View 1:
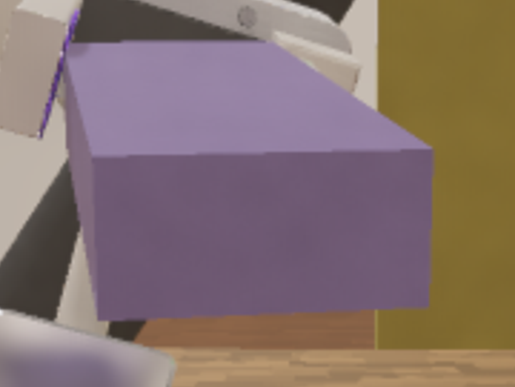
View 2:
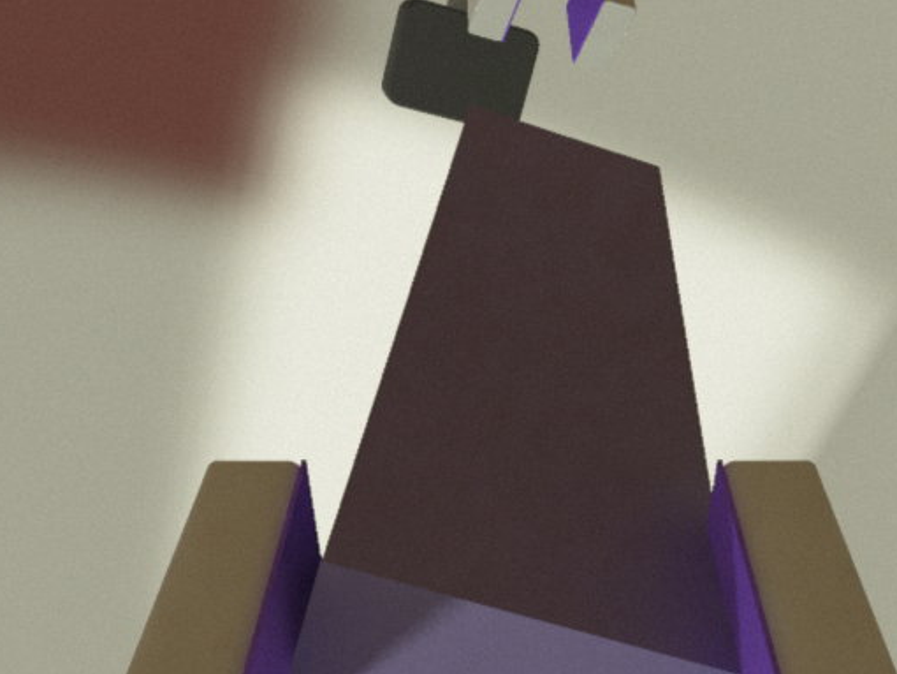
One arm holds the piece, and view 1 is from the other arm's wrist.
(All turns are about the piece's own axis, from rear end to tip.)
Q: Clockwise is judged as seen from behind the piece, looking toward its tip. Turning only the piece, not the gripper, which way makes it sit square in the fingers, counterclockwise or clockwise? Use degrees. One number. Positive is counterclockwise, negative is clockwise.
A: 17
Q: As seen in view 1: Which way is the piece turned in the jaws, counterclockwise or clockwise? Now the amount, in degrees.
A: 17 degrees counterclockwise
